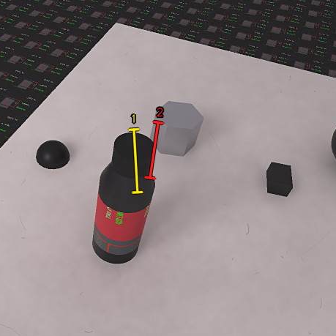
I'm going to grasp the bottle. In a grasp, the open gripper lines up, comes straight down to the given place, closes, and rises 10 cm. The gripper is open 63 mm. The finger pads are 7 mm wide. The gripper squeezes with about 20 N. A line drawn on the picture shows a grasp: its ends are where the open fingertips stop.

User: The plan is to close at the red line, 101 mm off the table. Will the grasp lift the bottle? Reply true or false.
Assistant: false
